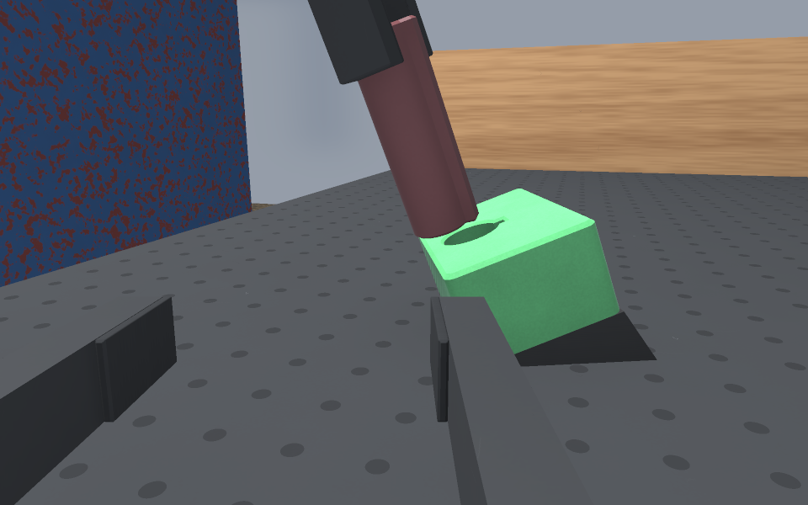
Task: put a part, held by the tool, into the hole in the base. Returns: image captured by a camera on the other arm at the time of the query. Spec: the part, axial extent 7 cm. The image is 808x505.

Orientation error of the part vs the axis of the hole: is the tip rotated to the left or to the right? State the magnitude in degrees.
1° left
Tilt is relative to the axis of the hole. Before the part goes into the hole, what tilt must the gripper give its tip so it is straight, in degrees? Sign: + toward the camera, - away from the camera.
+5°
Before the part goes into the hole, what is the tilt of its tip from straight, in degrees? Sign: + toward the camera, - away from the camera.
-5°
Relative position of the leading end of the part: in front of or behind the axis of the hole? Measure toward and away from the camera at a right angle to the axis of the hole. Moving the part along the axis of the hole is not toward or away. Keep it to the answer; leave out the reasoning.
in front
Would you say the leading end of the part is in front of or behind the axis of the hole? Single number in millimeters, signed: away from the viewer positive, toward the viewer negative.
-7.5
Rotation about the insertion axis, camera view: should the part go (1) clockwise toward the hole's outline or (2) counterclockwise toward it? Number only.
2
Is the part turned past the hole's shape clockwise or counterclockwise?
clockwise
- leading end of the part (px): (442, 226)
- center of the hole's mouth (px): (469, 232)
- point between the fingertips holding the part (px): (391, 68)
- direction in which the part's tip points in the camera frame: [0.34, 0.88, 0.35]
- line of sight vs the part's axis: 71°
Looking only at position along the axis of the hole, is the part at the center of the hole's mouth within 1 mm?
no
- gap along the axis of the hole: 7.5 mm
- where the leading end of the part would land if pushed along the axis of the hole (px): (449, 245)
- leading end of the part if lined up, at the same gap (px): (463, 213)
